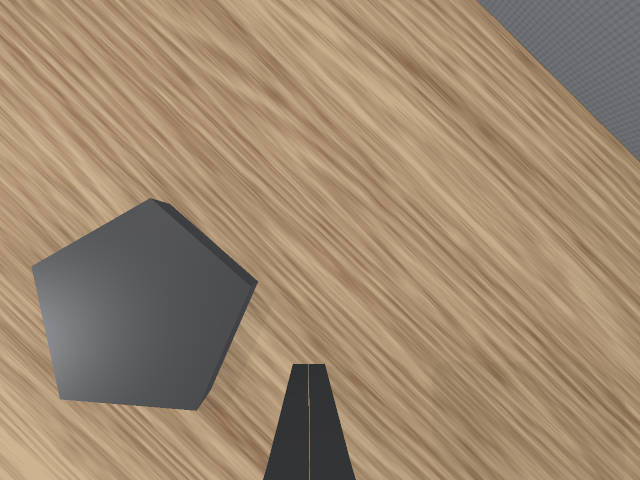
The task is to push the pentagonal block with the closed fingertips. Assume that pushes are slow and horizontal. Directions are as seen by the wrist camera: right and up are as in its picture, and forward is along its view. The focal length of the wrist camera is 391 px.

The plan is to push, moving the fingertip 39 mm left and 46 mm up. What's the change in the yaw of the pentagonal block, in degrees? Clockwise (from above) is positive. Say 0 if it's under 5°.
-30

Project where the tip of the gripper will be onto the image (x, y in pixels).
(209, 256)

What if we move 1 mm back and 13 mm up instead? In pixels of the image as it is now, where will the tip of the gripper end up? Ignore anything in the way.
(308, 340)

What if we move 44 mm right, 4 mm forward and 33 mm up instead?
(418, 287)
